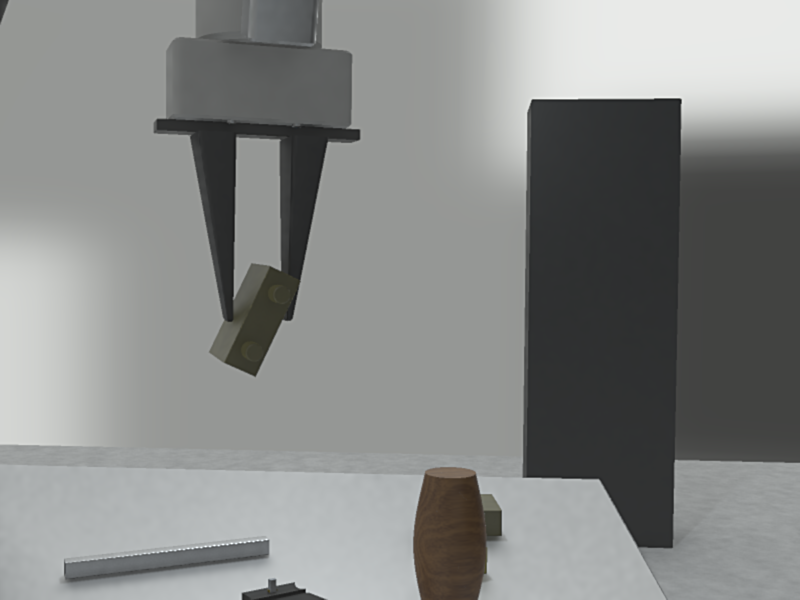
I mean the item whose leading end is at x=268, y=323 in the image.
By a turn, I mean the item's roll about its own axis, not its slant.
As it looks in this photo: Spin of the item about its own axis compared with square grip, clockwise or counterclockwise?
Clockwise
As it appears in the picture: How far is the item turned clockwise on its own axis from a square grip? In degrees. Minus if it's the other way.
25
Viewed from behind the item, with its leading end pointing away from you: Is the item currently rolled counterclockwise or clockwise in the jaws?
Counterclockwise
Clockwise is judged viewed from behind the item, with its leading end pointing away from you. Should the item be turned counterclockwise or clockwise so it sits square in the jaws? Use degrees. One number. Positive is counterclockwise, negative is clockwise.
-25
